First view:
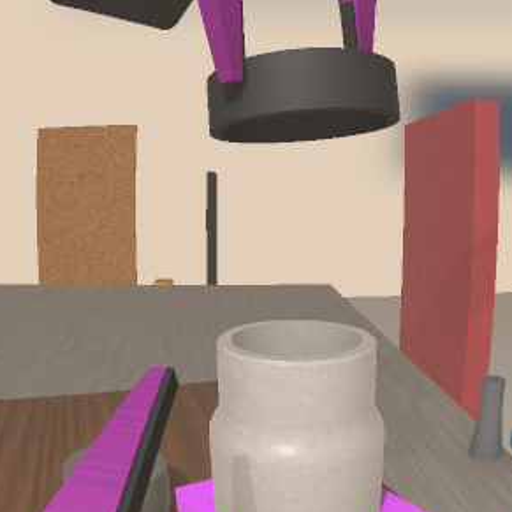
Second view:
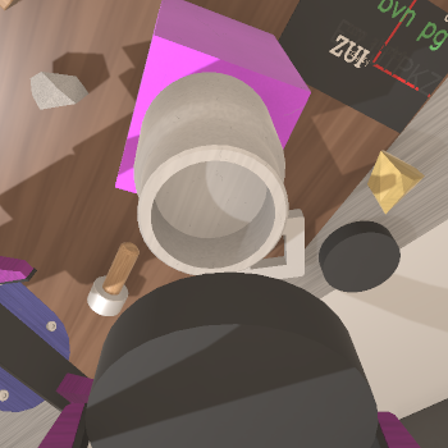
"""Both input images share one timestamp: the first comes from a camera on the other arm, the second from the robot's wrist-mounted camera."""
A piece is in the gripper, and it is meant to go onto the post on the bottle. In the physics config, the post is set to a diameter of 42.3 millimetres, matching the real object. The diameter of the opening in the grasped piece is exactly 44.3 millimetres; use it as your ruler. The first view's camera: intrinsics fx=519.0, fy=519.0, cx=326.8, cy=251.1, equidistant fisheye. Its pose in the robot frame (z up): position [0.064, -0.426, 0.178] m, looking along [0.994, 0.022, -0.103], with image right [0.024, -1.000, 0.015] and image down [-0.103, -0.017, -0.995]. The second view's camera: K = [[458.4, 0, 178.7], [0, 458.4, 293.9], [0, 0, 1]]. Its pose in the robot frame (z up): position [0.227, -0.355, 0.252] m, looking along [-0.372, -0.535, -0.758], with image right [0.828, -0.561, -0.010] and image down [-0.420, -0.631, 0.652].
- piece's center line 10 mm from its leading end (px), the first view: [302, 90]

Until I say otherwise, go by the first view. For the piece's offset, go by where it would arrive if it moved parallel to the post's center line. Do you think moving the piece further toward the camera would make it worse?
Yes
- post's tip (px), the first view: [296, 337]
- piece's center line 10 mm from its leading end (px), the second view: [227, 418]
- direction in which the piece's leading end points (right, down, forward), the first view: [0.08, 0.99, 0.08]
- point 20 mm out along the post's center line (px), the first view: [297, 262]
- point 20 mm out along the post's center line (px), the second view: [216, 262]

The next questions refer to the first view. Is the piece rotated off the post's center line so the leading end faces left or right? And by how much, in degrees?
right, 6°

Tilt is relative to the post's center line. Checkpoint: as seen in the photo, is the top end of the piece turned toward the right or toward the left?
left
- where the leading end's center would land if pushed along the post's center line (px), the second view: [212, 225]
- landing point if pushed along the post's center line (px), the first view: [303, 338]
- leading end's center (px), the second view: [225, 376]
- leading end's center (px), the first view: [305, 128]
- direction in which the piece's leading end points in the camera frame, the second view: [0.05, -0.58, 0.81]

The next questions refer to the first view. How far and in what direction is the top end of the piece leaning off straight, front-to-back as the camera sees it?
2° away from the camera

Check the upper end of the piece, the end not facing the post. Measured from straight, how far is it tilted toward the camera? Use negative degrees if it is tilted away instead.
-2°
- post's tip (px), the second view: [212, 219]

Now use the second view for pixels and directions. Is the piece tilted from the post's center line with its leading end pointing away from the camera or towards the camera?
away
